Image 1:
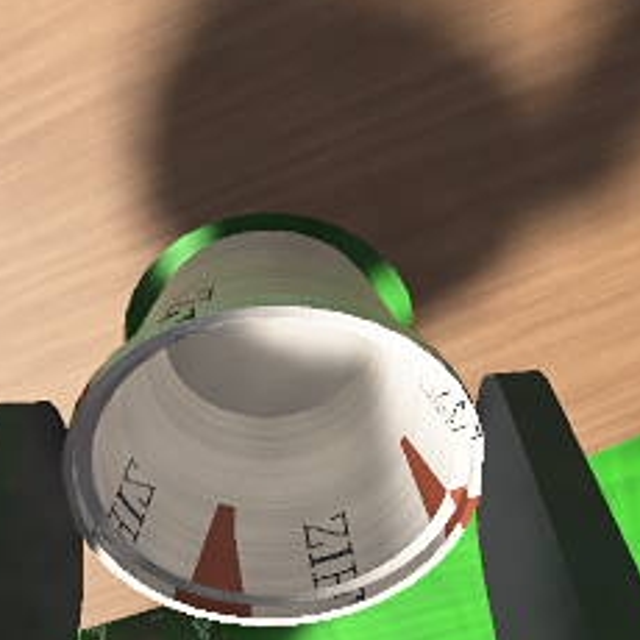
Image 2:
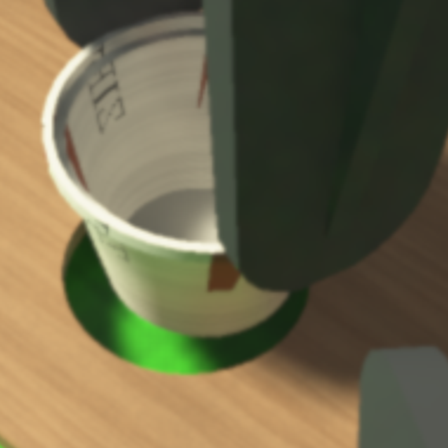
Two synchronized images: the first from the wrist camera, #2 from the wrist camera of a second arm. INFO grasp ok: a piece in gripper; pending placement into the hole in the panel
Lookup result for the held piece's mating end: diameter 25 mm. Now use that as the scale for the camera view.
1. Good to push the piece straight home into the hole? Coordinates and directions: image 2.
Yes. It's lined up and straight, so slide it straight in.
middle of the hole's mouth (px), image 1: [269, 344]
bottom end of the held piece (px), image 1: [267, 329]
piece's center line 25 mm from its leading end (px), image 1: [274, 478]
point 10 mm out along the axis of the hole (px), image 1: [271, 397]
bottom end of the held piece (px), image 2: [201, 258]
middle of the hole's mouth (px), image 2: [185, 268]
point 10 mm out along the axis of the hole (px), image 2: [187, 220]
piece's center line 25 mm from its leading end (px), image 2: [208, 127]
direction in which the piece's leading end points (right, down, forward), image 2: [0.01, 0.64, 0.77]
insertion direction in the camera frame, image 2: [0.02, 0.65, 0.76]
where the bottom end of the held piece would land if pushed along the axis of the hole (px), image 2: [201, 261]
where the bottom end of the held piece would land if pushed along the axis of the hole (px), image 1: [267, 326]
